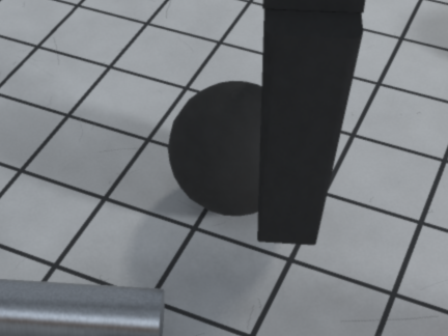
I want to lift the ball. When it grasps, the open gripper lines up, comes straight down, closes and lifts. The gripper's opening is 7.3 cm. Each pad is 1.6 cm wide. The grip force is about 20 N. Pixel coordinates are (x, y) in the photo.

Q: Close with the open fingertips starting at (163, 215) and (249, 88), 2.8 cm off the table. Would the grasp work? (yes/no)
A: yes
